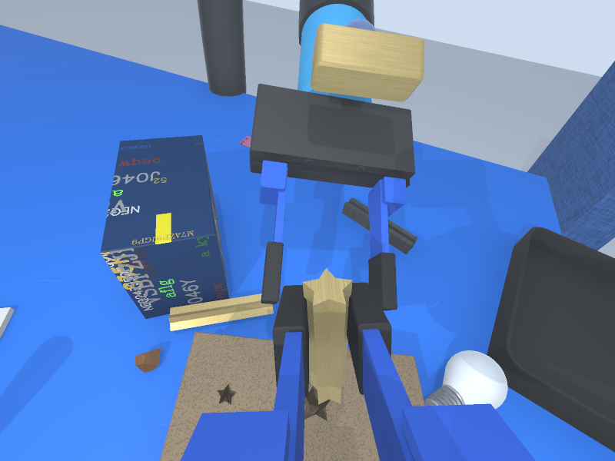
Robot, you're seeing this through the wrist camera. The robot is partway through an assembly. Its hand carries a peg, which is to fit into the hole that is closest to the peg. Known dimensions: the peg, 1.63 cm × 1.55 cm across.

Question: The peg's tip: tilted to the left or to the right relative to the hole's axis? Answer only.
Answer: right
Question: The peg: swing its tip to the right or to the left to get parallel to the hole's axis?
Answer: left
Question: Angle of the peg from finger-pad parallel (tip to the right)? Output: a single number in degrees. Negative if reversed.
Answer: 0
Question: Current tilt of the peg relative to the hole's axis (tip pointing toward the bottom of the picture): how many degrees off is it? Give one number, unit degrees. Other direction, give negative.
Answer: 9
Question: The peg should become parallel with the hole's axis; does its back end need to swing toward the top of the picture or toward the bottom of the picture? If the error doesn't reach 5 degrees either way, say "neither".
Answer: down
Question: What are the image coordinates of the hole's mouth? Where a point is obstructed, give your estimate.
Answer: x=315, y=401
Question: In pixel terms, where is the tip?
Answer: x=328, y=388
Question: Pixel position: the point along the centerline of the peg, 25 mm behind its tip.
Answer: x=328, y=362
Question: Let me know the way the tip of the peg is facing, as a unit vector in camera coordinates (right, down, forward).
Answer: [0.05, 0.78, 0.63]
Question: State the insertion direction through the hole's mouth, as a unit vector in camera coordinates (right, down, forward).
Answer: [-0.25, 0.65, 0.72]
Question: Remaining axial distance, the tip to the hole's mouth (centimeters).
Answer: 2.69 cm
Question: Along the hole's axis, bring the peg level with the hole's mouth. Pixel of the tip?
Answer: x=313, y=401
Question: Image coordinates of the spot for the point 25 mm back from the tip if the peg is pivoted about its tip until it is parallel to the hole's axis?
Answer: x=346, y=372
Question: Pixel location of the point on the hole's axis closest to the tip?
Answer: x=330, y=388
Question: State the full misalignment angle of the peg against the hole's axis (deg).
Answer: 19
